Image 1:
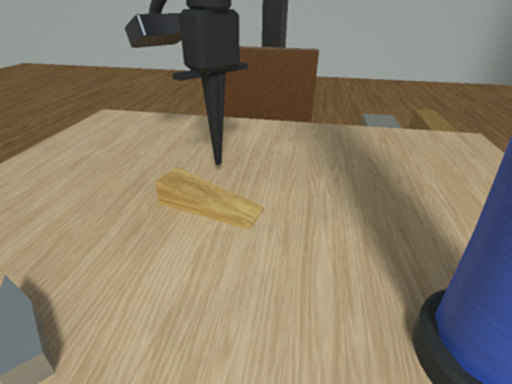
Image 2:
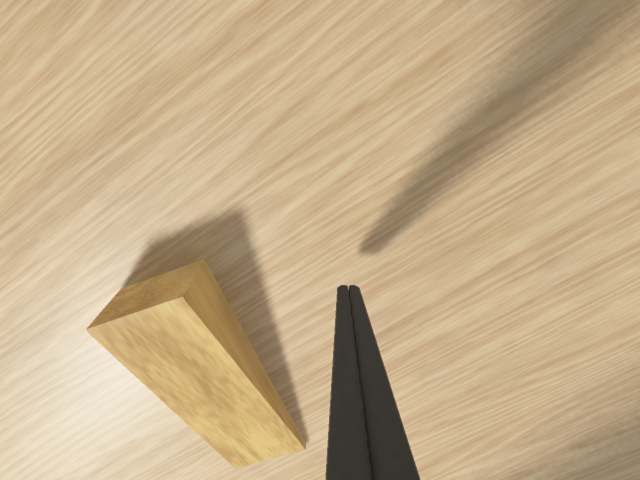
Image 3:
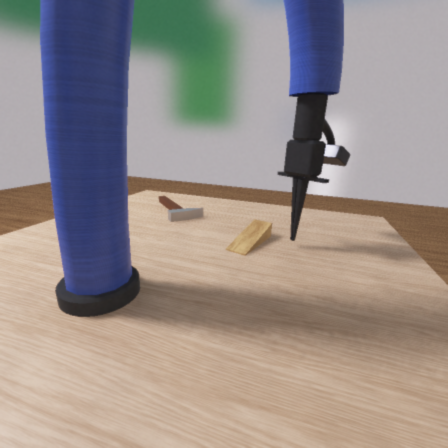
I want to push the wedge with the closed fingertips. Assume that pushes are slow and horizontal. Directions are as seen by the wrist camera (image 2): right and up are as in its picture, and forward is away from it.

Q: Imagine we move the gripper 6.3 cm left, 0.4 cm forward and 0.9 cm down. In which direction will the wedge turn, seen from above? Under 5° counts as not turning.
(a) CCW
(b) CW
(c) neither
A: a

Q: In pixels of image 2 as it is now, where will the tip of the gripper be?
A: (184, 311)

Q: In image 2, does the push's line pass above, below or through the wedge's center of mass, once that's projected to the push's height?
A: Above it
